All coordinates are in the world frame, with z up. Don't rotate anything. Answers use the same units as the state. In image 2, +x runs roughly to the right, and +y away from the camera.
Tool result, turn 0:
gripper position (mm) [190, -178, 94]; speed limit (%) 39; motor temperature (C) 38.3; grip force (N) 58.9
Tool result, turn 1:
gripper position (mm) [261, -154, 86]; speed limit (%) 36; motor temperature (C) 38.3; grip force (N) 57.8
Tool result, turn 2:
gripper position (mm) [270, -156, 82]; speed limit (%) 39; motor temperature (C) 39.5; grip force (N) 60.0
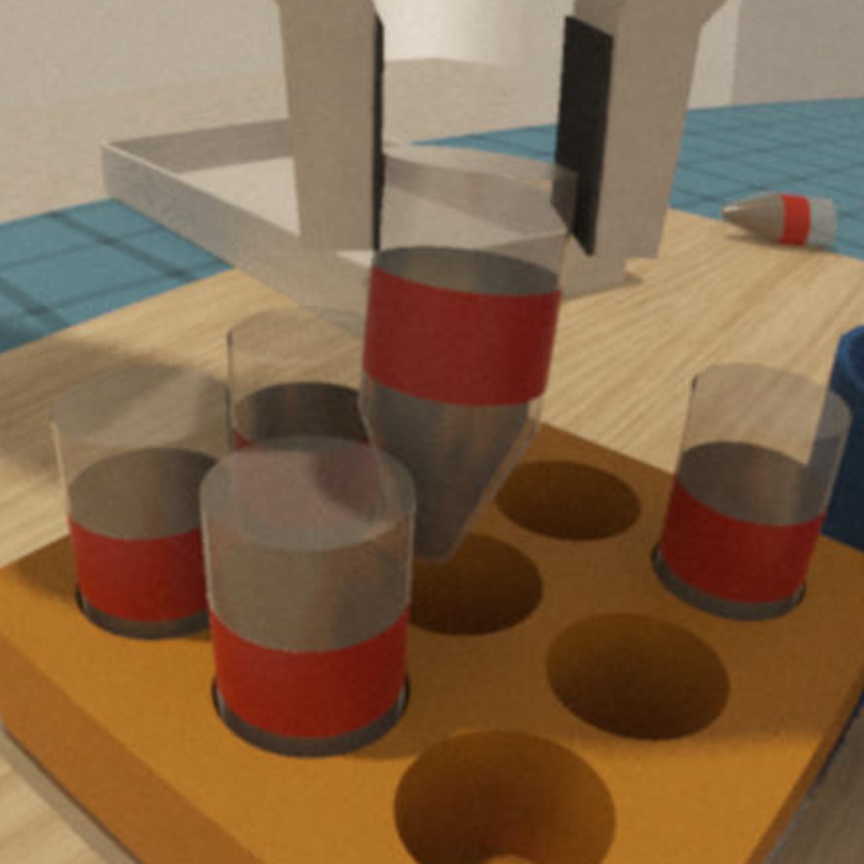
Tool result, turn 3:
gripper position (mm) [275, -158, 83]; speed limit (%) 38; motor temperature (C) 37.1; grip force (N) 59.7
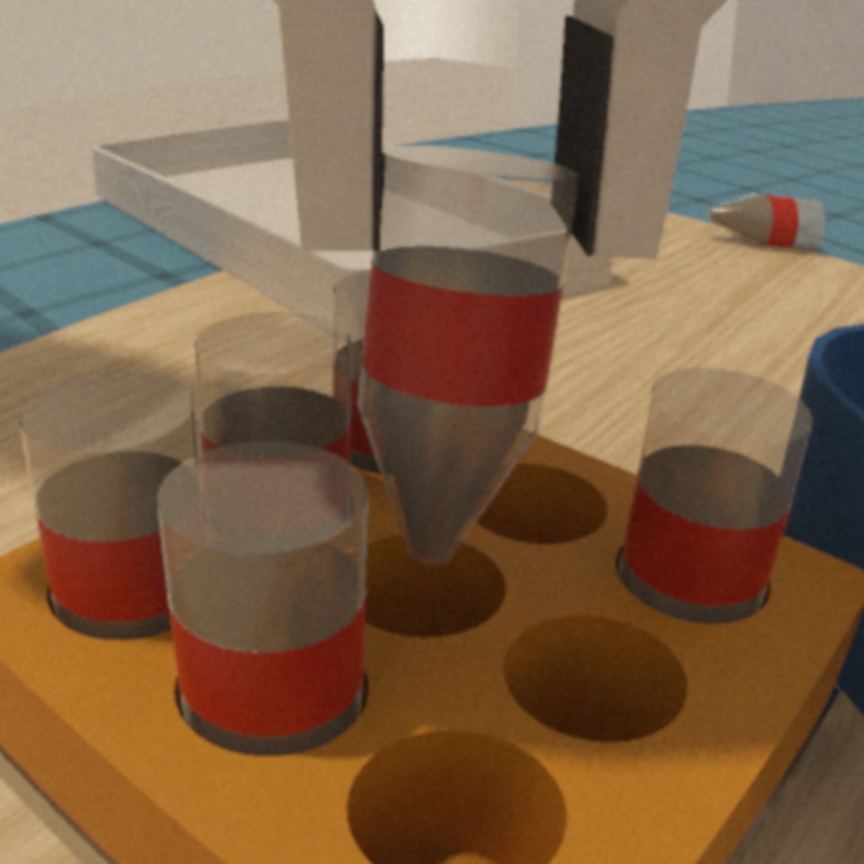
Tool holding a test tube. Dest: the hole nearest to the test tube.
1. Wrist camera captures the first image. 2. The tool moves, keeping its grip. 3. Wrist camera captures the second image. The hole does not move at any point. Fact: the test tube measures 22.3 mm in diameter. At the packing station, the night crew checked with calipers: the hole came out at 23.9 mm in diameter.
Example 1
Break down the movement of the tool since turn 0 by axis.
[85, 20, -11]
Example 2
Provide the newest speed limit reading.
38%
